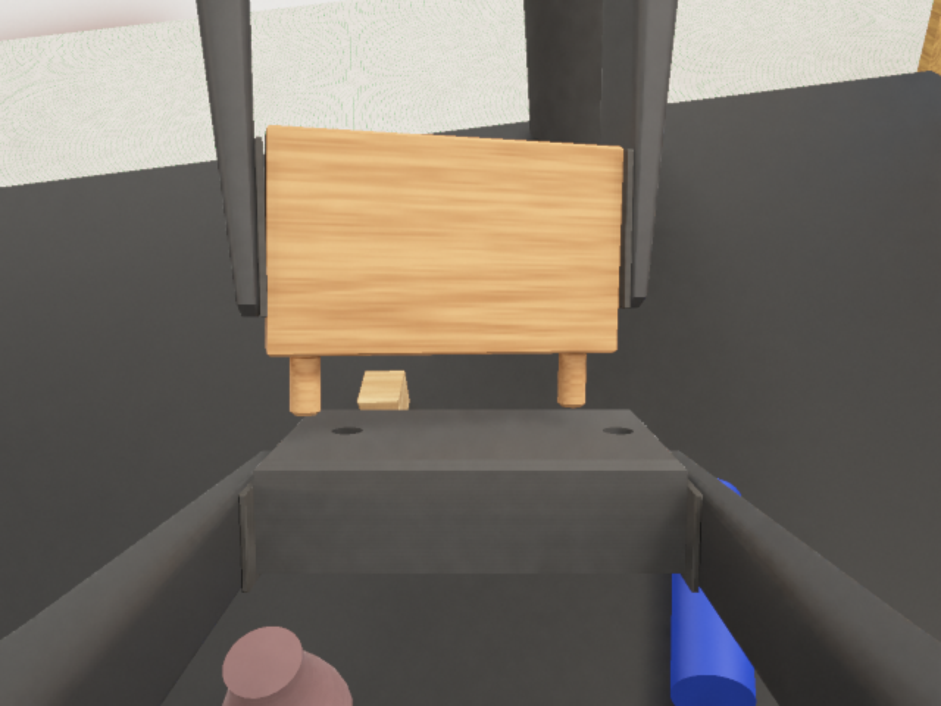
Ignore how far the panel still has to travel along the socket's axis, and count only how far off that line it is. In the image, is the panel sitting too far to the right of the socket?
No
